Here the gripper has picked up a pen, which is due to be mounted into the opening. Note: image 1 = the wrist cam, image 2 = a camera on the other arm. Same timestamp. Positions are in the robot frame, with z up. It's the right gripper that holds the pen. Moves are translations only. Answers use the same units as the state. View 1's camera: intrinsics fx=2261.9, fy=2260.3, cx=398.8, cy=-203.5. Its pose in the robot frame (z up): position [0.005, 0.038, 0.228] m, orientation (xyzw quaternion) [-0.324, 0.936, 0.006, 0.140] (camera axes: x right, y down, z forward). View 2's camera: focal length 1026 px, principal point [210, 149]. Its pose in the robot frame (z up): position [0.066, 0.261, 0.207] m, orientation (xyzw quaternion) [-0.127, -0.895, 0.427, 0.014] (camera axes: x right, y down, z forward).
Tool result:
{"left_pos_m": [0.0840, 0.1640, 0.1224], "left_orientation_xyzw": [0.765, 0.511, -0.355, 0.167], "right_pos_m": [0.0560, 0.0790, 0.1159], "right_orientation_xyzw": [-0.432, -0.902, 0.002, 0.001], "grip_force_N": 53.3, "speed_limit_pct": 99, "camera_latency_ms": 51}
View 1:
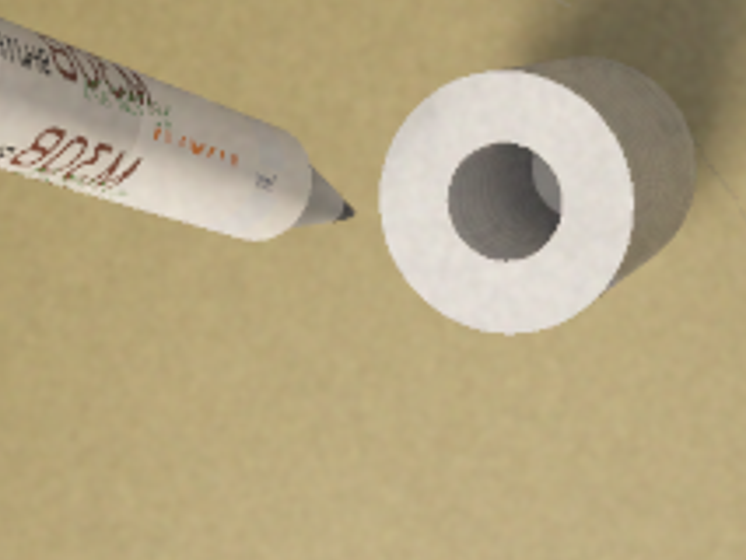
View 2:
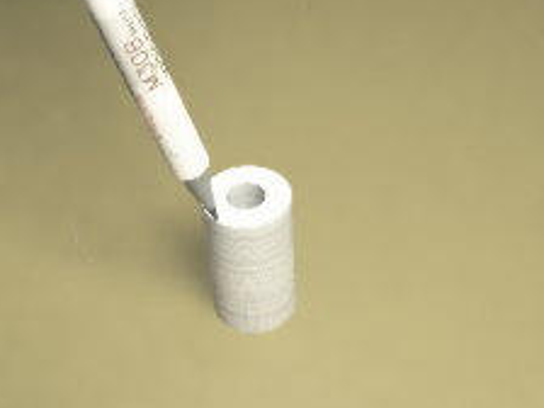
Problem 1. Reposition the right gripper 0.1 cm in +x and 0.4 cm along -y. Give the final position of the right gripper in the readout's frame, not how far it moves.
[0.0570, 0.0750, 0.1159]
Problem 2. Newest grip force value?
53.3 N
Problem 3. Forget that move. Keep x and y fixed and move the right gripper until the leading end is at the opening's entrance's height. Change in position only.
[0.0000, 0.0000, -0.0030]
